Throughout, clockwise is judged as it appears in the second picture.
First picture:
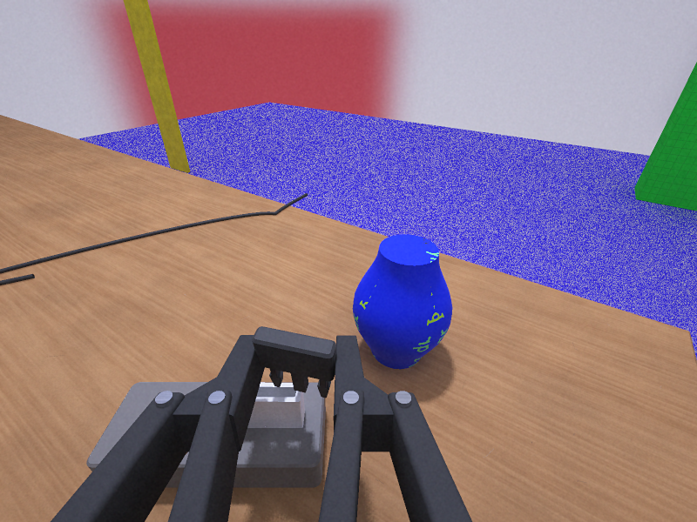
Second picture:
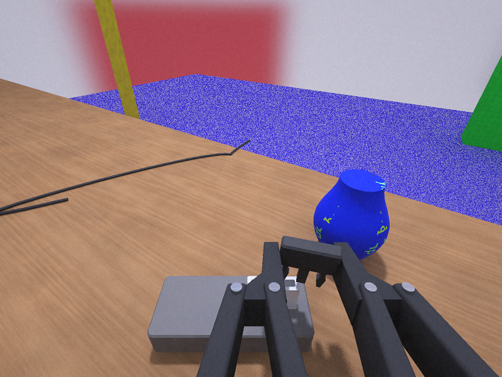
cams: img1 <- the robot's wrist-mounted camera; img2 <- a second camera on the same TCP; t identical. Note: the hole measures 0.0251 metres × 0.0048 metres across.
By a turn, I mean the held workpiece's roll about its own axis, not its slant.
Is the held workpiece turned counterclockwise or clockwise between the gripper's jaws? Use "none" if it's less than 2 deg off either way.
clockwise

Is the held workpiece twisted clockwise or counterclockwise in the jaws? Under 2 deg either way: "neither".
clockwise
